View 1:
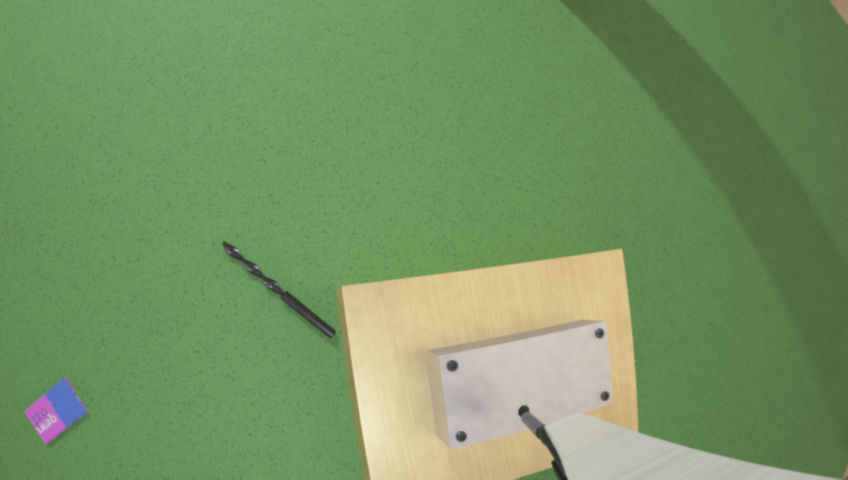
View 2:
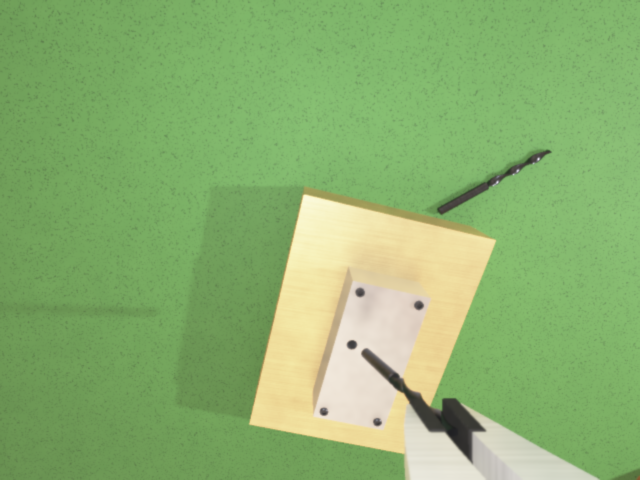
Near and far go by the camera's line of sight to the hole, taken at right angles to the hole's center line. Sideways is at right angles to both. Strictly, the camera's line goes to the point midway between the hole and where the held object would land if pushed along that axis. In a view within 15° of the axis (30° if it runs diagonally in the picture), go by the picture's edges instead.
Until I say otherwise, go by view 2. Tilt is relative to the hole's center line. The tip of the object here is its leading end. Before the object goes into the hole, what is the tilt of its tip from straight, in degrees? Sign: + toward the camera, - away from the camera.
-12°
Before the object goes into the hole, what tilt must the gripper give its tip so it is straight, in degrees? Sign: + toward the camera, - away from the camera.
+12°
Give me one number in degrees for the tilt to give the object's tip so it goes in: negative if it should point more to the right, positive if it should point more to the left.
-15°
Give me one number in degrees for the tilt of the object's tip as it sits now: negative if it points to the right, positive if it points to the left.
+15°
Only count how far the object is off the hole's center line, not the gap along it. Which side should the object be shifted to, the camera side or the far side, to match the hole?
The far side, 5 mm.
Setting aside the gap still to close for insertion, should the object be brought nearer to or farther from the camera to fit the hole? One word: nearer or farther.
farther
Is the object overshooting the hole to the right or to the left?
right
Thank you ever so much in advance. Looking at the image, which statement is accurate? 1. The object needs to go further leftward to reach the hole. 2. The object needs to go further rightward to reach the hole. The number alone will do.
1
